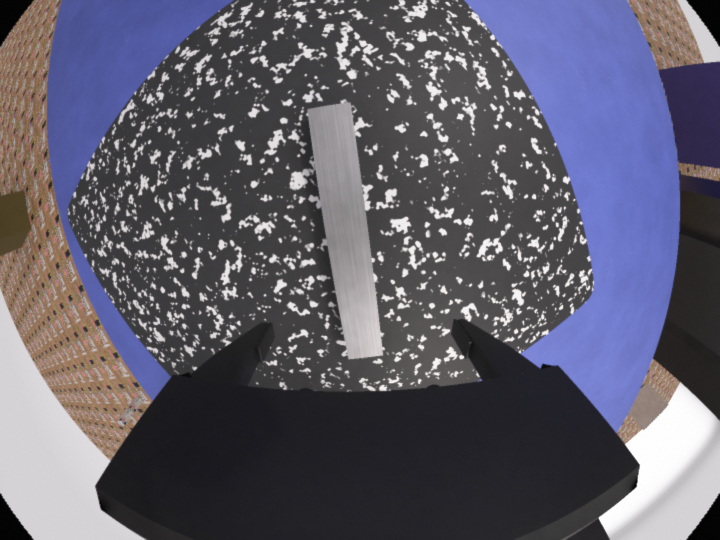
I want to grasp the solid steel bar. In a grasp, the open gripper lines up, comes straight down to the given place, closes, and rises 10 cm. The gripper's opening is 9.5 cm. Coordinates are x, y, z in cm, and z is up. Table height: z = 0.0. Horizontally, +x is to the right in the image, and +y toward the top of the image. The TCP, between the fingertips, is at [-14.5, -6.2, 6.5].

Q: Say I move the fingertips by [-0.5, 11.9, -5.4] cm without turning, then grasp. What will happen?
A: It swings in the fingers, since they grip too far from its center of mass.

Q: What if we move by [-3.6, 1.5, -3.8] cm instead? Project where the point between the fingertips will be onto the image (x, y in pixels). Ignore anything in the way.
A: [305, 278]

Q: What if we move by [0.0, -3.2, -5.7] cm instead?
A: [361, 326]

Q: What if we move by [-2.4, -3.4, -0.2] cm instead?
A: [322, 377]

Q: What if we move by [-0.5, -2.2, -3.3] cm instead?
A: [354, 332]

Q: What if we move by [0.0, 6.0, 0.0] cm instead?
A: [364, 211]

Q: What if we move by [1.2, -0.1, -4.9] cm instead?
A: [378, 294]
